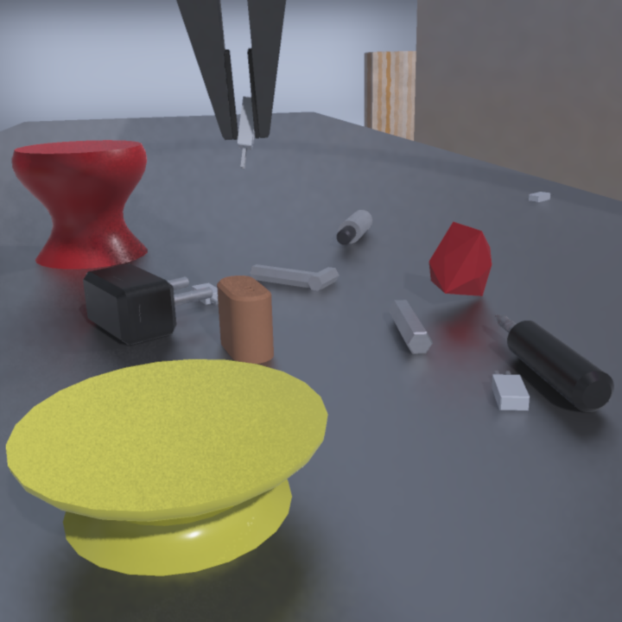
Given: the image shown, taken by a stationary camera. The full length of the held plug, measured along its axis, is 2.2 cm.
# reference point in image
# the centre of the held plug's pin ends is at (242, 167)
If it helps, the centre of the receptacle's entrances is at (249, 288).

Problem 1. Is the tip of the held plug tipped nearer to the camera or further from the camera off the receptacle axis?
Nearer

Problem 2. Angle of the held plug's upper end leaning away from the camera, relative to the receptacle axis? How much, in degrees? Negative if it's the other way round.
16

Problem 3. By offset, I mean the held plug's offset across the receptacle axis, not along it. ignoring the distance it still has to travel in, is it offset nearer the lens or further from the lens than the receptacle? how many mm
further from the lens, 3.8 mm

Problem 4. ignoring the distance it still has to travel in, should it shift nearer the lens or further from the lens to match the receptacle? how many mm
nearer the lens, 3.8 mm

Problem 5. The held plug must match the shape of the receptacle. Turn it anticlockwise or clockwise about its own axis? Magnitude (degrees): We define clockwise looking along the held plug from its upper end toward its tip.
Unclear from this view: probably between 16° anticlockwise and 50° anticlockwise. A closer look or another angle would help.

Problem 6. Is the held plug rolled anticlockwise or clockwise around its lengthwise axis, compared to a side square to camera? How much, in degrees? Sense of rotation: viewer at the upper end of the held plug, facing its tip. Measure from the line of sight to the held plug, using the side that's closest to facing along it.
Hard to tell from this view: probably between 28° clockwise and 5° anticlockwise. A closer look or another angle would help.

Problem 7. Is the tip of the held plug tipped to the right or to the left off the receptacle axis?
Left

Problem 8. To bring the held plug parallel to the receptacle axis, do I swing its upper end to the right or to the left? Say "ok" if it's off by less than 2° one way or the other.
Left

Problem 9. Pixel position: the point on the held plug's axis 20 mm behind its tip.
(249, 105)

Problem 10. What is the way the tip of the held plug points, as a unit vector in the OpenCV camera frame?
[-0.12, 0.99, 0.05]

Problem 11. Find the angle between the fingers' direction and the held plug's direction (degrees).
30°

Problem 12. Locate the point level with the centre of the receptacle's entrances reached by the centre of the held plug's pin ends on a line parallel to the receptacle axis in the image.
(248, 285)

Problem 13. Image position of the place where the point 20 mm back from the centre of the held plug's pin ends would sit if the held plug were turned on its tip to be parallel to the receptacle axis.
(239, 103)
